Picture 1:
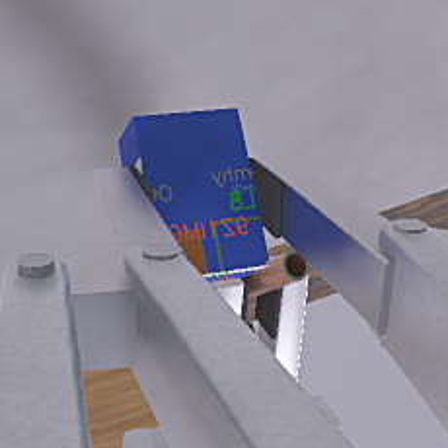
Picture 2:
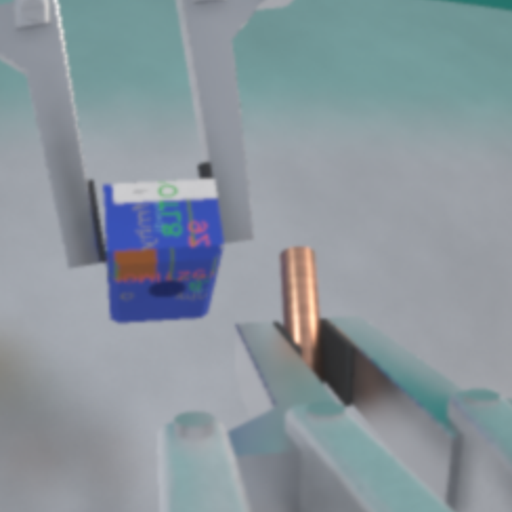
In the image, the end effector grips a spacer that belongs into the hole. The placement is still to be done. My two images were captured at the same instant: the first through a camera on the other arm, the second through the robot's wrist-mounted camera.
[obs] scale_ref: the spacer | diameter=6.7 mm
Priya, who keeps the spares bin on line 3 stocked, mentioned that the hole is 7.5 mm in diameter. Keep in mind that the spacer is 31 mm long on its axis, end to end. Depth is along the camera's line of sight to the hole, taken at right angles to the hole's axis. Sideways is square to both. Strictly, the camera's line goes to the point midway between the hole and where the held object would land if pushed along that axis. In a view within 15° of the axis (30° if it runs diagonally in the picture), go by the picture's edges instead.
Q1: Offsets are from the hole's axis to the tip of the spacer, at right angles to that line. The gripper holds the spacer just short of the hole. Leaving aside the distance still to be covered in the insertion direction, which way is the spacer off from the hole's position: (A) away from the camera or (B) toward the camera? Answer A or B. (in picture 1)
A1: A
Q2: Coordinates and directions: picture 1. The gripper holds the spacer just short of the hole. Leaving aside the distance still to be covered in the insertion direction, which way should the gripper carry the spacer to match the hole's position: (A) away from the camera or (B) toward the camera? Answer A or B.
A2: B
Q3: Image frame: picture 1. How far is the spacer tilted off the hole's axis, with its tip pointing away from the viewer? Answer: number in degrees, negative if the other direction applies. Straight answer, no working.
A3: 6
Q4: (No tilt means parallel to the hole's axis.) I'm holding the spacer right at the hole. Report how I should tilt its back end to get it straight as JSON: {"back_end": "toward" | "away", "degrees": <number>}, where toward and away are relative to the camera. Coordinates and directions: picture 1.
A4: {"back_end": "away", "degrees": 6}
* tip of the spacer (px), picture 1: (296, 265)
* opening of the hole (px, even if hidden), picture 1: (182, 220)
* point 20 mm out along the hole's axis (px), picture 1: (158, 241)
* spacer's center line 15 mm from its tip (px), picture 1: (262, 278)
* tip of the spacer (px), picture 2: (297, 255)
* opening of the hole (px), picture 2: (167, 289)
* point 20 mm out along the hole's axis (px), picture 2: (176, 387)
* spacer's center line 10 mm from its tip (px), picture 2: (300, 305)
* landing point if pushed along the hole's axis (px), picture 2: (296, 252)
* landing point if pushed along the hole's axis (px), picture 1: (297, 264)
